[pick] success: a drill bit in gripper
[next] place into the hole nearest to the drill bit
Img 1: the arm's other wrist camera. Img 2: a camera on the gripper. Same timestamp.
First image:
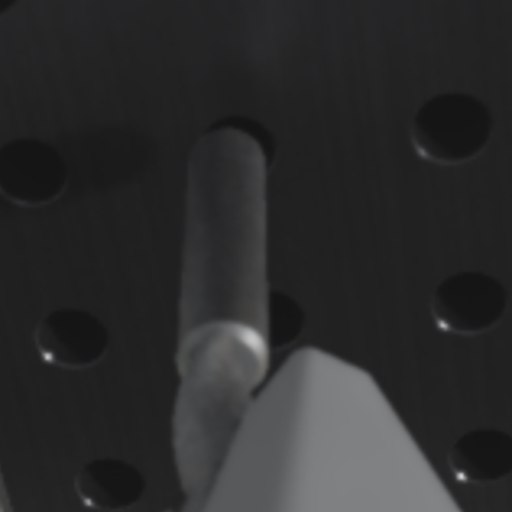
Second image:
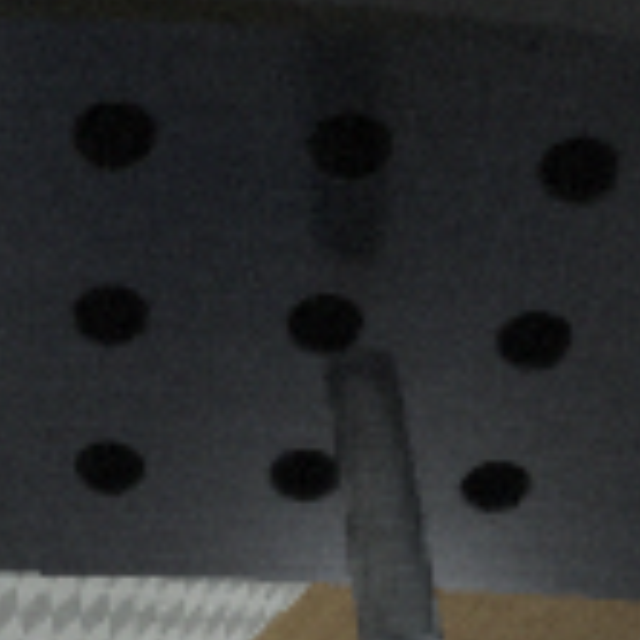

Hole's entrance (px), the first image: [236, 151]
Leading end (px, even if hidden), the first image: [226, 158]
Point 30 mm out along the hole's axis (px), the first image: [206, 422]
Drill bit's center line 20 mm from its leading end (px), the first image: [223, 312]
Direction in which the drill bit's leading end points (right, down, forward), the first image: [0.01, -0.51, 0.86]
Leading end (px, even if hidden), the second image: [359, 367]
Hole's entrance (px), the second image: [325, 325]
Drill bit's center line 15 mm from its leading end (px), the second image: [384, 529]
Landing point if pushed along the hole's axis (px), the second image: [357, 326]
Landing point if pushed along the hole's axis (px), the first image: [230, 124]
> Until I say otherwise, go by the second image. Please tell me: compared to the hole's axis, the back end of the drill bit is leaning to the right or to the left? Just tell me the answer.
Right
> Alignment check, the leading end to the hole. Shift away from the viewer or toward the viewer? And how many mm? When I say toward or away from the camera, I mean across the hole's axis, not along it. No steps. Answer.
Toward, 0.3 mm
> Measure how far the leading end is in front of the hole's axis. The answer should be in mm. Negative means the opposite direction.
-0.3
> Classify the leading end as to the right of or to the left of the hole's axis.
Right
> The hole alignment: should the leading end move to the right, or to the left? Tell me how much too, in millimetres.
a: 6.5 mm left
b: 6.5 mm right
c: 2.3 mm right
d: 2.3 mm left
d
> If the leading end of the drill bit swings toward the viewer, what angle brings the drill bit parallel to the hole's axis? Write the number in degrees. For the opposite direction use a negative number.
-4.4
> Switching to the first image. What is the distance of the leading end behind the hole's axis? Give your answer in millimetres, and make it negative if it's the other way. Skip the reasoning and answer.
-2.2
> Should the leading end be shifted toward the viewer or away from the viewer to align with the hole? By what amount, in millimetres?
Away, 2.2 mm
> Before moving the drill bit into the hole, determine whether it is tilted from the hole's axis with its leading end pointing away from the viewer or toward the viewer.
Away
